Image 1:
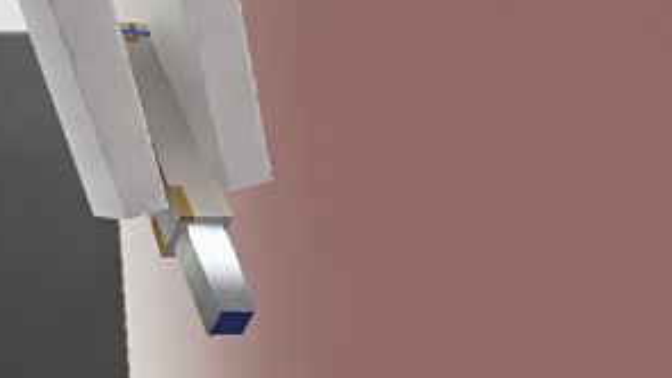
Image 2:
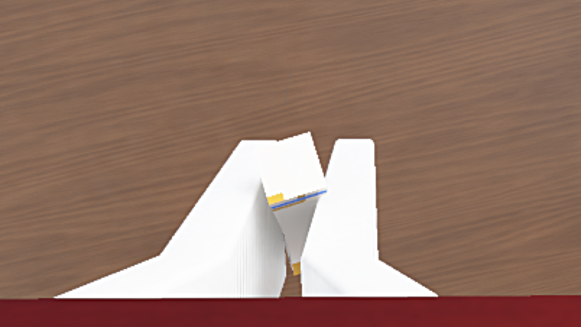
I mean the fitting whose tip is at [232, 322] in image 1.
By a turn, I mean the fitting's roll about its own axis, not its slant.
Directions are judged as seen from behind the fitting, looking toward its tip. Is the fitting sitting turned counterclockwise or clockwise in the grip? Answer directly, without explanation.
Counterclockwise
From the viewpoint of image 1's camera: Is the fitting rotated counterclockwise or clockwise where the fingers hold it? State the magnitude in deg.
Clockwise, 19°
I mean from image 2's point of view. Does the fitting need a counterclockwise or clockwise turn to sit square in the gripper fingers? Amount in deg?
Clockwise, 19°
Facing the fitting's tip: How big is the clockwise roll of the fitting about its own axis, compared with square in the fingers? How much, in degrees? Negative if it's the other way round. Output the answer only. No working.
19
